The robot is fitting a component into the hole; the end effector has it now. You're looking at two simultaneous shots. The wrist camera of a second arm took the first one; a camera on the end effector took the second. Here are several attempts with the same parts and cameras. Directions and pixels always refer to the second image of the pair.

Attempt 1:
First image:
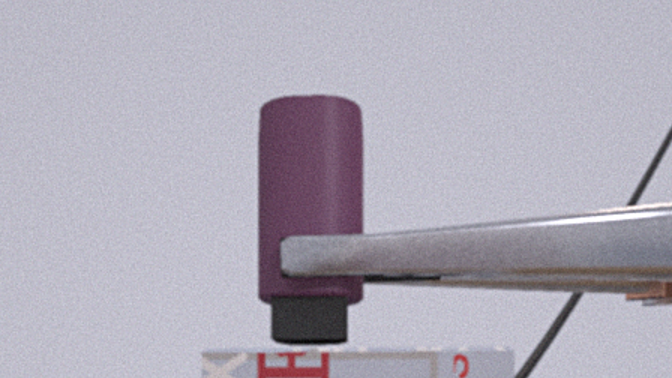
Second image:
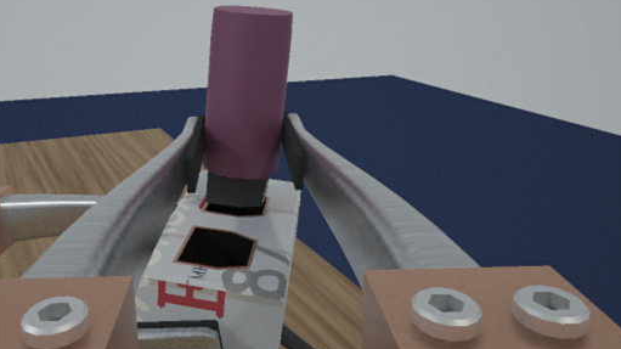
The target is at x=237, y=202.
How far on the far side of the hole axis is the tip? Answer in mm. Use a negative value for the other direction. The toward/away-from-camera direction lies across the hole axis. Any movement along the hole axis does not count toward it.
-0.1
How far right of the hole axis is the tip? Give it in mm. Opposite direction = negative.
0.0
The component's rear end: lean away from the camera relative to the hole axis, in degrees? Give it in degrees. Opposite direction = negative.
0

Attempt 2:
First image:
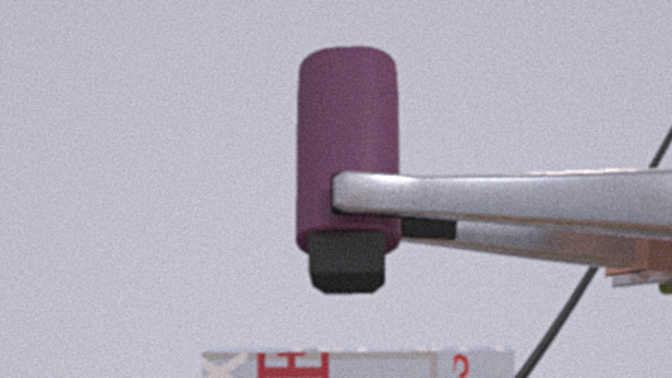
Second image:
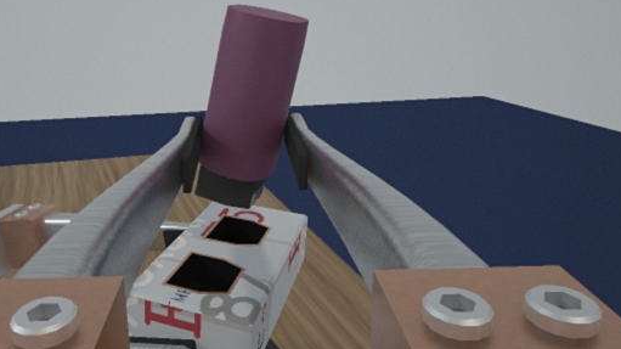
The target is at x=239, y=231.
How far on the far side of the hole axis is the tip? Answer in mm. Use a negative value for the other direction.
-7.6
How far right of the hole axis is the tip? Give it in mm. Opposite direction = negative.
-3.0
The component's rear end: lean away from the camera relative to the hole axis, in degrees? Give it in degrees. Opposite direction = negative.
-3

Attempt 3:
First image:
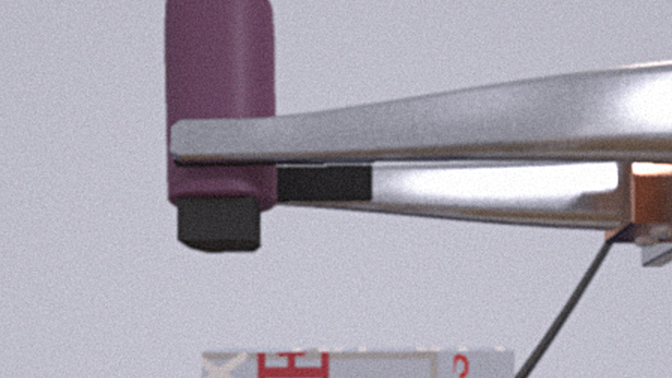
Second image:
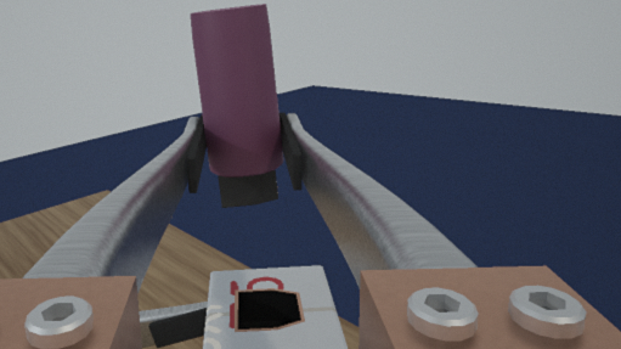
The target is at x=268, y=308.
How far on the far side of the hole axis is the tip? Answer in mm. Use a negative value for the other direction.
18.5
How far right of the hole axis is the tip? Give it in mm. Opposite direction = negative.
-2.8
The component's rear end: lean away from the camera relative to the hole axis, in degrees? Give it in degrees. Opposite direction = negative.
0

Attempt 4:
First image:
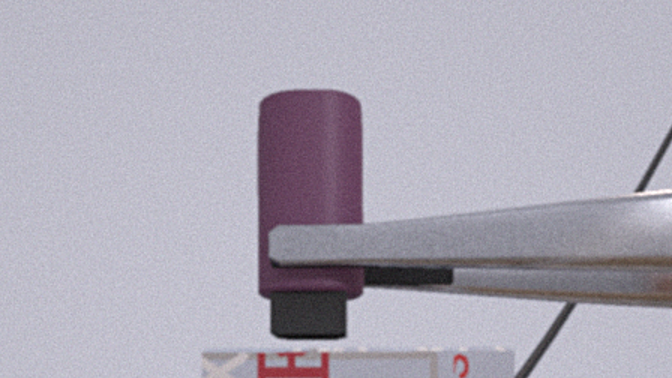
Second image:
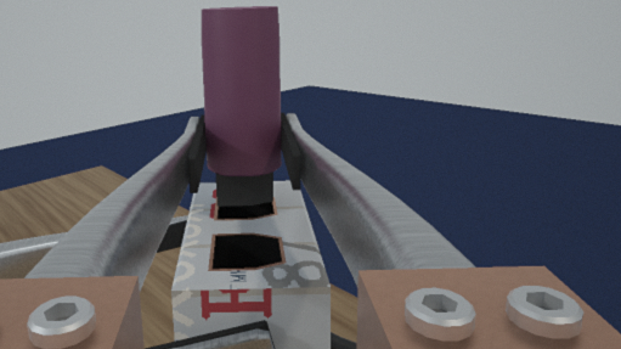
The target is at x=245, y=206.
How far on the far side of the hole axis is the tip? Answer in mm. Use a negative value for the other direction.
0.0
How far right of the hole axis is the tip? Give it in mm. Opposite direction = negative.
0.0
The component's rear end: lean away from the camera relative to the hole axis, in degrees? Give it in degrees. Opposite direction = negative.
0

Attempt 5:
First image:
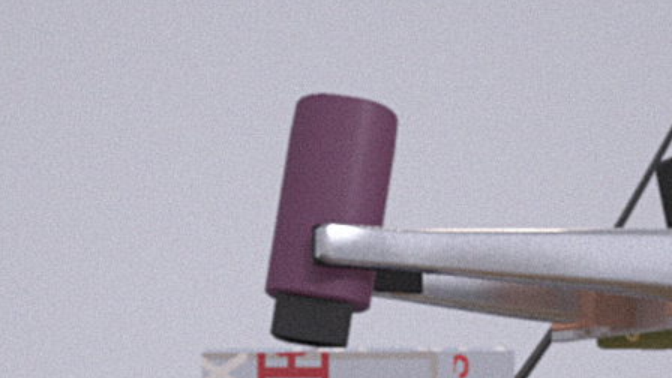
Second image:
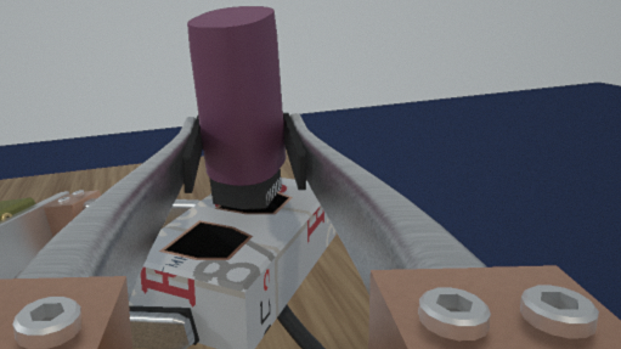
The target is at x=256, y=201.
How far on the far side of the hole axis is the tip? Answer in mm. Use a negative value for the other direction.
0.9
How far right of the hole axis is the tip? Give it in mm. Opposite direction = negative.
-1.8
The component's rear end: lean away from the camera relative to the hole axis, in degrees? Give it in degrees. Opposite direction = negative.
-9
